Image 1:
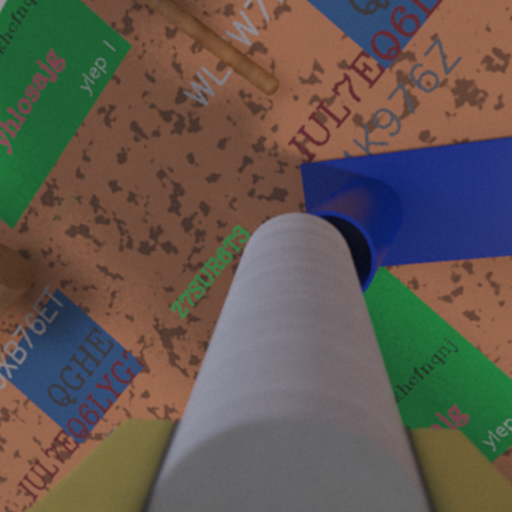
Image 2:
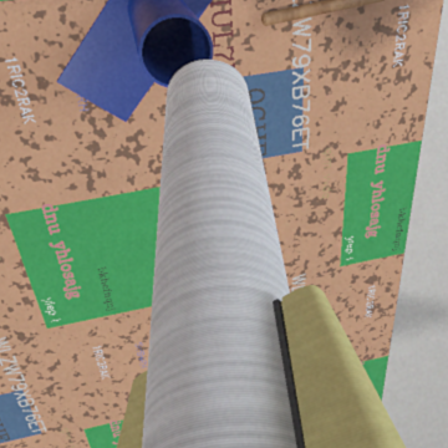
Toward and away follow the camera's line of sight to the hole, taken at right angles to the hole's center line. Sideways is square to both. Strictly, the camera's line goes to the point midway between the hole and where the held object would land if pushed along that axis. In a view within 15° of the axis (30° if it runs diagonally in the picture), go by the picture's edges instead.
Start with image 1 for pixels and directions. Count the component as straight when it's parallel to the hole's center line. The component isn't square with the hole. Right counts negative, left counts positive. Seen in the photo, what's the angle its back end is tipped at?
-13°
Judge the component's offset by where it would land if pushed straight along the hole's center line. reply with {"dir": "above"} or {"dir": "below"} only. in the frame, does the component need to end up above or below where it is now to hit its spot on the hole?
{"dir": "below"}
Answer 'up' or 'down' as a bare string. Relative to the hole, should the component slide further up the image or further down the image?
down
